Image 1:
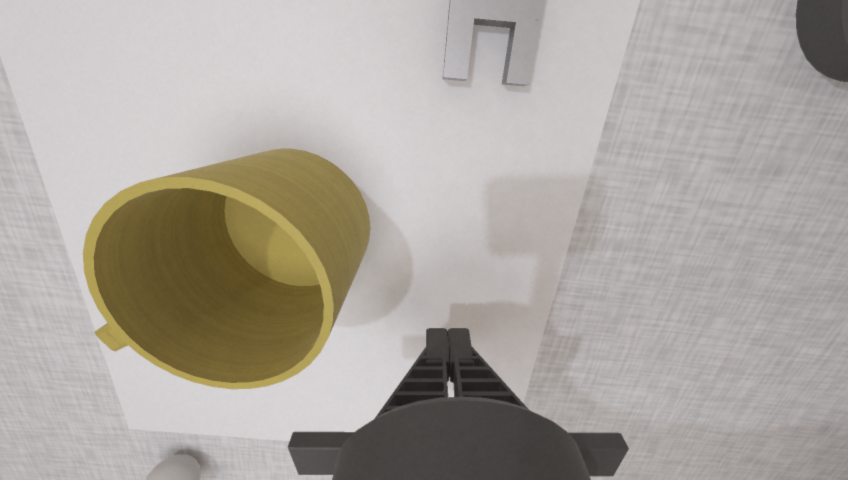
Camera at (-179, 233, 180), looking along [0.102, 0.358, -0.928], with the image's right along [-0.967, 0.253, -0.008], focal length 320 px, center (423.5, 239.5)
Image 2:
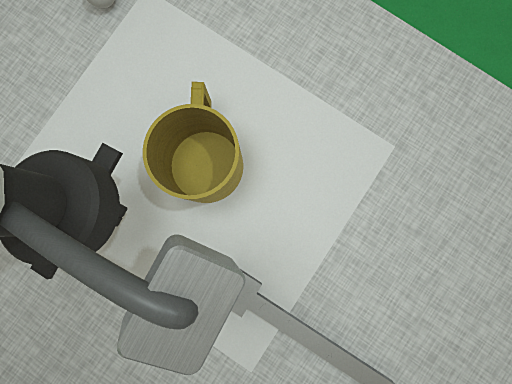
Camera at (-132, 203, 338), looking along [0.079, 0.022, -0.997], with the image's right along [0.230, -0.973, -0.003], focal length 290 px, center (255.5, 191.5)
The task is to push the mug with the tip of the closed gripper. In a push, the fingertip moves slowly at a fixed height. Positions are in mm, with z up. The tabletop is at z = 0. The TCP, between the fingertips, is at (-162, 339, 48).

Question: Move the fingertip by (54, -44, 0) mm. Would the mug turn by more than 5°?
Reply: No

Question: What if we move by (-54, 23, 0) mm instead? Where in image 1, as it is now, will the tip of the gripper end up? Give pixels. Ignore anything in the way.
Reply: (560, 352)

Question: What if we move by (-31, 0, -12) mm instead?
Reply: (502, 312)
